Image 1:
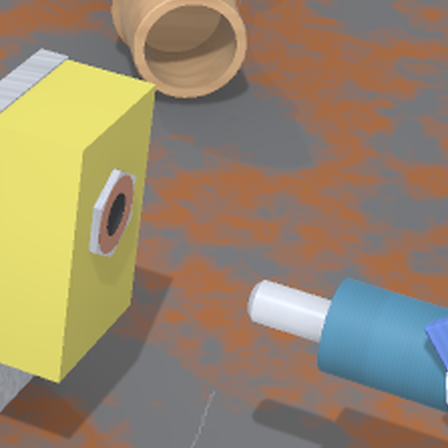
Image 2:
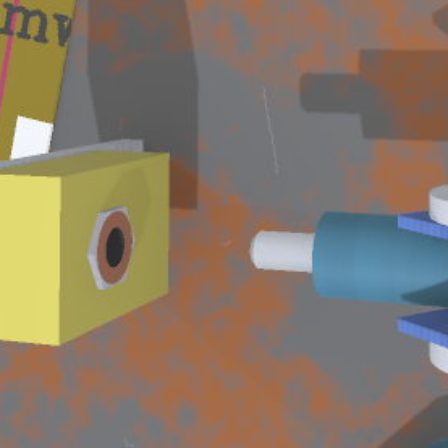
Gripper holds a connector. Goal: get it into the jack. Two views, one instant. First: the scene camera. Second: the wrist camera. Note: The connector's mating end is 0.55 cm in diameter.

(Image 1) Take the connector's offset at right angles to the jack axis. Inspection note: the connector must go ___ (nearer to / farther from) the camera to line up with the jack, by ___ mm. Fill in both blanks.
Nearer to, 3.0 mm
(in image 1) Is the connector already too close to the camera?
No
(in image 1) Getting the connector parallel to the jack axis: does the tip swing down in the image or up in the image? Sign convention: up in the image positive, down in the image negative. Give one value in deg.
0
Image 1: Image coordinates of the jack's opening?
[116, 214]
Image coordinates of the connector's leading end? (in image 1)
[253, 298]
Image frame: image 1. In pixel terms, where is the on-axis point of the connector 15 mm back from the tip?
[365, 334]
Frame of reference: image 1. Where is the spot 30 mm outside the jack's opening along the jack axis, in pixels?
[334, 281]
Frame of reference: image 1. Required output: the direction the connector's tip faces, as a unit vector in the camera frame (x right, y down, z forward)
[-0.89, -0.24, 0.39]
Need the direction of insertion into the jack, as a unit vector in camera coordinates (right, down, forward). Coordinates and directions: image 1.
[-0.89, -0.24, 0.39]
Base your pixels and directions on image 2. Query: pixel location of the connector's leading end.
[254, 249]
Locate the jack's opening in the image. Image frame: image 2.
[115, 247]
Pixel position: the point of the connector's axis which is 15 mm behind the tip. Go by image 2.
[351, 255]
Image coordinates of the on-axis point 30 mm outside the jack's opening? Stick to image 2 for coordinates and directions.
[306, 260]
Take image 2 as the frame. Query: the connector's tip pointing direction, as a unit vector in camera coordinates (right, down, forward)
[-0.95, 0.00, 0.31]
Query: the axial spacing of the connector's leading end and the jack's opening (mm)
20.0
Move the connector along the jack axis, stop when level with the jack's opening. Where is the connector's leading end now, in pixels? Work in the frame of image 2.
[133, 240]
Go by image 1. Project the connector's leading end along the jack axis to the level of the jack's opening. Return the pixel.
[111, 253]
